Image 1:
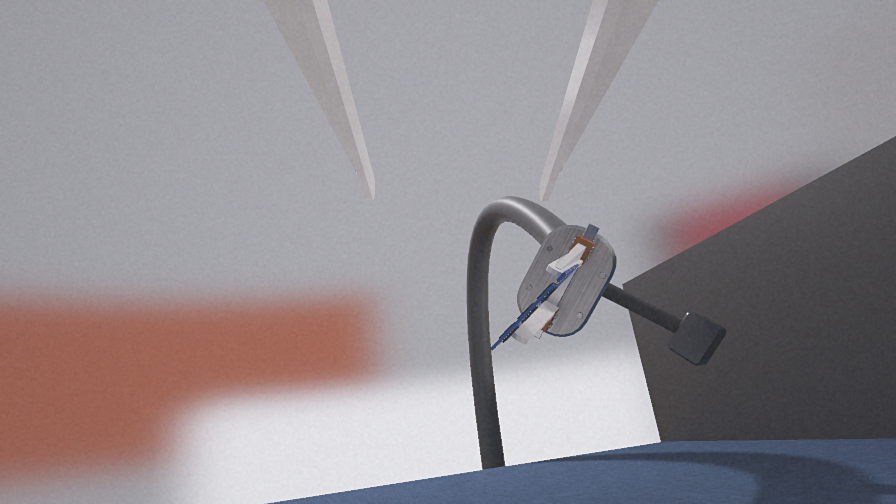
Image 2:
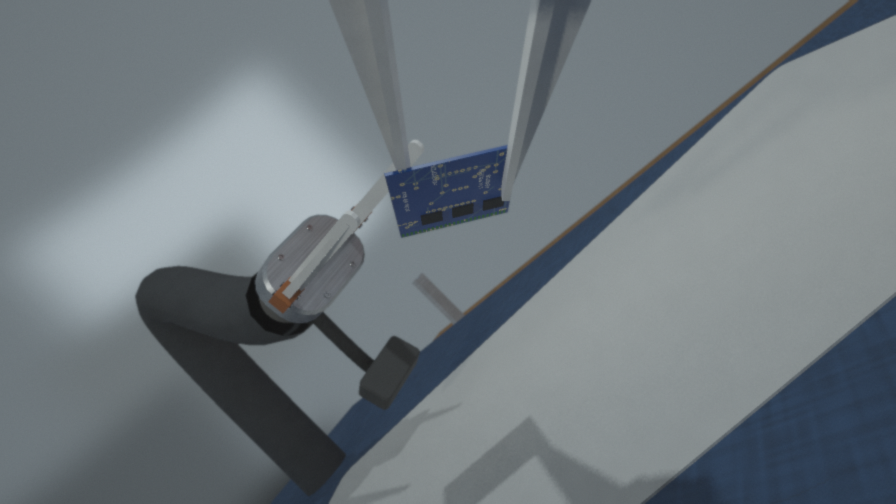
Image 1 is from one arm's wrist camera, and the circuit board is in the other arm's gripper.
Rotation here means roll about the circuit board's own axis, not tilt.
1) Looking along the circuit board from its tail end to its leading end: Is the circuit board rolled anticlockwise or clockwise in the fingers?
anticlockwise

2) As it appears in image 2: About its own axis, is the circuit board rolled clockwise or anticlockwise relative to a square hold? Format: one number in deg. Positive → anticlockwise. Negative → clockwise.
15
